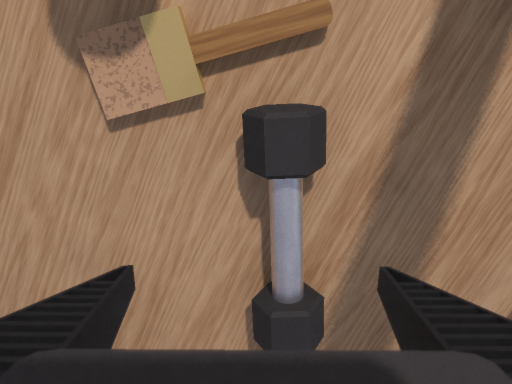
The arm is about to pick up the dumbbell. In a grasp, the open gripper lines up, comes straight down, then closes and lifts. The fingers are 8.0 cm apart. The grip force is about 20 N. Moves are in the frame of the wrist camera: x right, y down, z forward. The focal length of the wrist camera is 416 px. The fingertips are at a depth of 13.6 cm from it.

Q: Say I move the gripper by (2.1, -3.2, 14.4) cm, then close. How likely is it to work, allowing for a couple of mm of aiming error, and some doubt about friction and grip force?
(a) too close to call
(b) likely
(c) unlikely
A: c

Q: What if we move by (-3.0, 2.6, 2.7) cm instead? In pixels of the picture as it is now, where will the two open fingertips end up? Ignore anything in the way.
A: (77, 329) and (281, 330)

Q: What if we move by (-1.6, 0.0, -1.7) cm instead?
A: (61, 288) and (339, 290)

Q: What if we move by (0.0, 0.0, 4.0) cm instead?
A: (161, 258) and (350, 258)

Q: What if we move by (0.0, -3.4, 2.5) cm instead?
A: (153, 175) and (359, 176)
